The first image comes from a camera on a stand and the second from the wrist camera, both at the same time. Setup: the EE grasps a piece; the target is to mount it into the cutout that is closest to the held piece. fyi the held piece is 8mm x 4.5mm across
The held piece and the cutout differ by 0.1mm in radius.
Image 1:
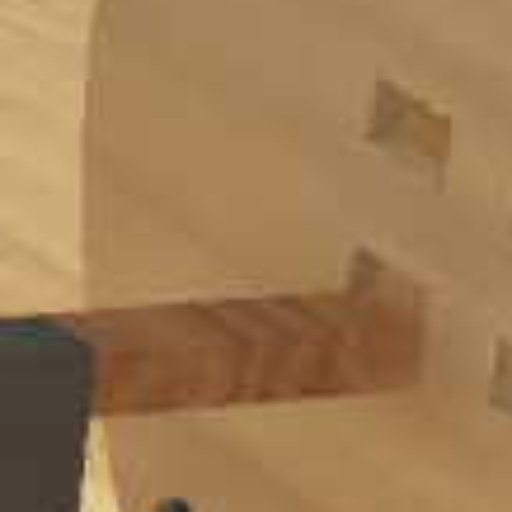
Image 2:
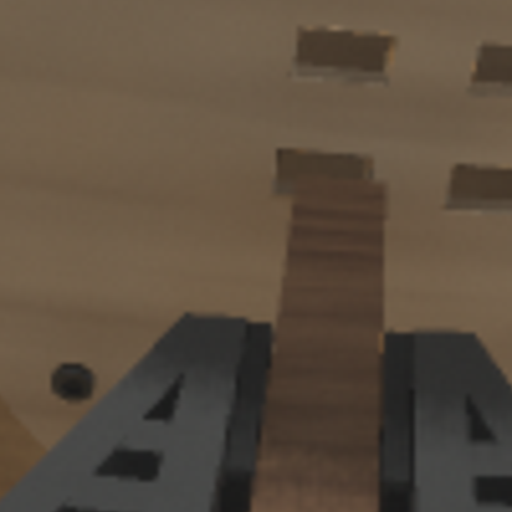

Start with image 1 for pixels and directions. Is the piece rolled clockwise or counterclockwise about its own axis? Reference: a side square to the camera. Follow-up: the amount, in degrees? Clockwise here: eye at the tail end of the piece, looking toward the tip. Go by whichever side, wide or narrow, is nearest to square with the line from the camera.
21 degrees clockwise
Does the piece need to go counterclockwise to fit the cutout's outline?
No
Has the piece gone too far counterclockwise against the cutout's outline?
Yes
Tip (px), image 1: (390, 338)
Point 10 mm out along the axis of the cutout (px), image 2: (328, 236)
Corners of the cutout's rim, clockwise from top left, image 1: (354, 245), (426, 292), (417, 356), (346, 309)
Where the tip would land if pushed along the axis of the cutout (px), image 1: (398, 337)
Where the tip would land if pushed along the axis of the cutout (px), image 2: (339, 196)
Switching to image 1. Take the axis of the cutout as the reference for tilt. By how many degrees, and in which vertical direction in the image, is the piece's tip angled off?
6° down
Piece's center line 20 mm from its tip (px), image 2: (330, 316)
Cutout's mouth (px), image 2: (322, 176)
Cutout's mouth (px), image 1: (386, 300)
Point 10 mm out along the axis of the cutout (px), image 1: (268, 323)
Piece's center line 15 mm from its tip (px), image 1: (200, 354)
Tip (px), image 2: (339, 200)
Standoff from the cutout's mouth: 0.7 mm
